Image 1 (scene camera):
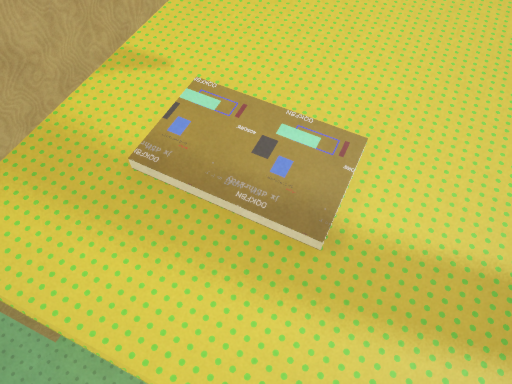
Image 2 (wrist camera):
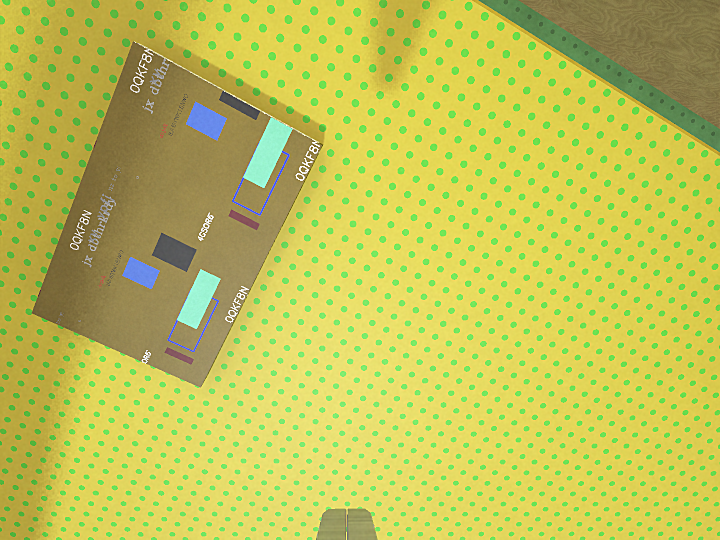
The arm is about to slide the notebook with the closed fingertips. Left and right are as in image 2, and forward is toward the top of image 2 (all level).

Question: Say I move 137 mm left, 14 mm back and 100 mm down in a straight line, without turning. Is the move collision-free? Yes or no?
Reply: Yes
